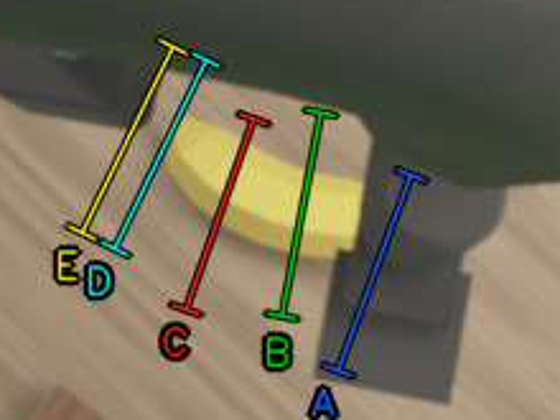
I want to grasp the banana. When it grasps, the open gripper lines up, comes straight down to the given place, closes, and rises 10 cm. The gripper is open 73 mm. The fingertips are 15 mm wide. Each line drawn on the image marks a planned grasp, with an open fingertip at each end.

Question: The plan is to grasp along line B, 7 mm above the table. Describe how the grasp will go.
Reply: It's held firmly, and lifts cleanly.
